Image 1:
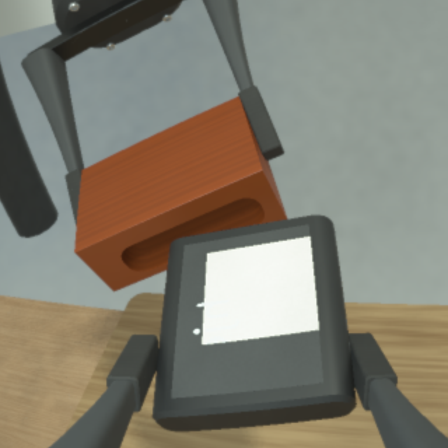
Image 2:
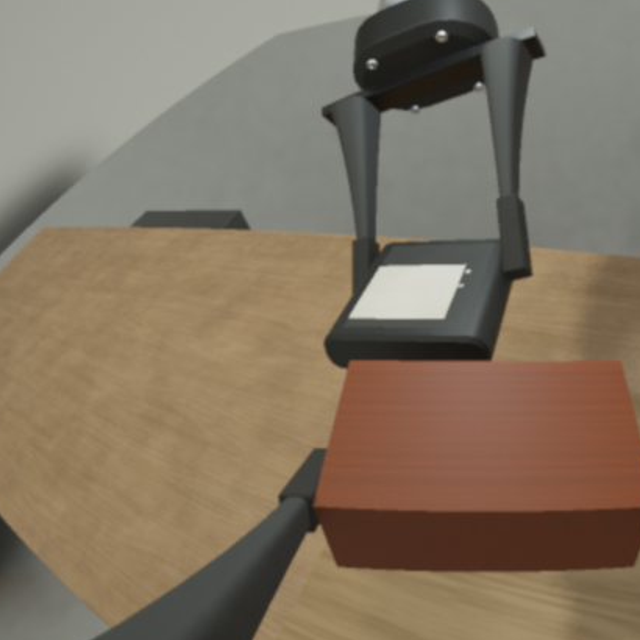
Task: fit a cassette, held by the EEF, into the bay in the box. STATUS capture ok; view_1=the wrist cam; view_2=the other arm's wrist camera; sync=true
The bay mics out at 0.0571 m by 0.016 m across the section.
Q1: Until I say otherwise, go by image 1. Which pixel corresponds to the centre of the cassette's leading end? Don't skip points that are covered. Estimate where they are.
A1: x=250, y=237
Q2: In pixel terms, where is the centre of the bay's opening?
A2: x=191, y=236
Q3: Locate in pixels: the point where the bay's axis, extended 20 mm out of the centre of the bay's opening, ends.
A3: x=197, y=278
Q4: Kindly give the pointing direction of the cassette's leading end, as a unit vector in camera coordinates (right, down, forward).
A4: [-0.01, -0.76, 0.65]
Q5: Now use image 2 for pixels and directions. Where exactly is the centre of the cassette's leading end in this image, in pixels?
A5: x=402, y=356
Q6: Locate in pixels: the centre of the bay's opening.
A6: x=474, y=402
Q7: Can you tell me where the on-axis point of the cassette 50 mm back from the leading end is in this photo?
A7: x=440, y=272
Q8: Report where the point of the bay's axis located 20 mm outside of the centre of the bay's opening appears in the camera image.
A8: x=474, y=358
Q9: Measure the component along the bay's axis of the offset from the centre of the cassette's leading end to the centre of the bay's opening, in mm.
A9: 16.0 mm
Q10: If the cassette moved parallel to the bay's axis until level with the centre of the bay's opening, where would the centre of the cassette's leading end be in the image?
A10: x=396, y=391
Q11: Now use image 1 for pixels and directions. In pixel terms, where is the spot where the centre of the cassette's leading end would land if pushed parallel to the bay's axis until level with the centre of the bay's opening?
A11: x=242, y=206
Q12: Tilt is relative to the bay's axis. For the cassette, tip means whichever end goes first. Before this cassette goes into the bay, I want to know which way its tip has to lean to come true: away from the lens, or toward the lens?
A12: Away from the lens
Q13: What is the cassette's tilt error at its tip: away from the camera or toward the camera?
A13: The tip is off by 2.9° toward the camera.
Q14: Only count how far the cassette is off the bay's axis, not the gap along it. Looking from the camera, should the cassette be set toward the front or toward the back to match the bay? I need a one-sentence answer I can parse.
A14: It should be set toward the back.
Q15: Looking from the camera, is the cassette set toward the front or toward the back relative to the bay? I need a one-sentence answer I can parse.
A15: It is set toward the front.
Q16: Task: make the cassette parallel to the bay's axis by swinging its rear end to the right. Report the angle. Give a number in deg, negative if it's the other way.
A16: 10.1
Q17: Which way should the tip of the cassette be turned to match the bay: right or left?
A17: Left
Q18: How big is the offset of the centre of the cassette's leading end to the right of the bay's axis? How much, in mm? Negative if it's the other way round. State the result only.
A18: 20.5
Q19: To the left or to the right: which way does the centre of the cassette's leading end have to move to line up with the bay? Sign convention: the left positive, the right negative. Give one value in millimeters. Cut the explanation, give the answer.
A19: 20.5
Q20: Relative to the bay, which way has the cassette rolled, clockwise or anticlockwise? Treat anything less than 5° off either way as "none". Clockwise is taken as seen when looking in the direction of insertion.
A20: clockwise
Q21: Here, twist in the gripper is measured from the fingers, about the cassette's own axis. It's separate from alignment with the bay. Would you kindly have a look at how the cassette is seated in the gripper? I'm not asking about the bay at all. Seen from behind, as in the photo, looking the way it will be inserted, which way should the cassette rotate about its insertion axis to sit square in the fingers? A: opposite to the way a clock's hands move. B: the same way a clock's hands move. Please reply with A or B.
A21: B
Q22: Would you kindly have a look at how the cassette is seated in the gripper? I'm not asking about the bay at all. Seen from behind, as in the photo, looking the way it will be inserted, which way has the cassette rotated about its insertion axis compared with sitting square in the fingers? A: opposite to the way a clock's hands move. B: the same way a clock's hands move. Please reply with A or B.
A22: A
